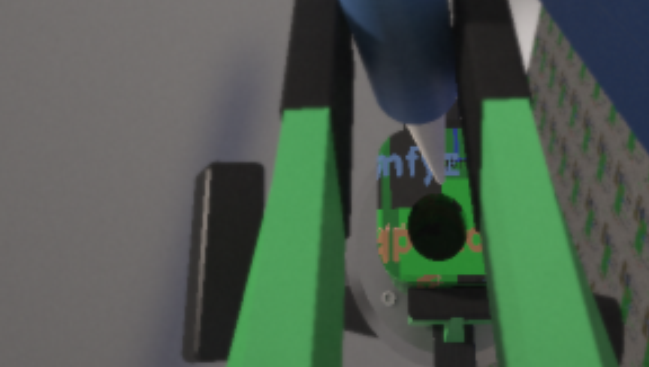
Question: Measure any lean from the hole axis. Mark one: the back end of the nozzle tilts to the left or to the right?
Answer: left
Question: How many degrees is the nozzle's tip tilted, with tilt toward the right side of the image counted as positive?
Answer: 4.9°
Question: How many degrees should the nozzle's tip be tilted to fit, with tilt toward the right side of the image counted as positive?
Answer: -4.9°
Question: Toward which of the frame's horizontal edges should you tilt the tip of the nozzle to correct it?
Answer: Toward the top edge
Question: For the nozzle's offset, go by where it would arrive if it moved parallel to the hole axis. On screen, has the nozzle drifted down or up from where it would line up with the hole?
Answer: Up
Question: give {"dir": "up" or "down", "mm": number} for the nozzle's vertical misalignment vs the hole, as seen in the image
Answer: {"dir": "up", "mm": 6.3}
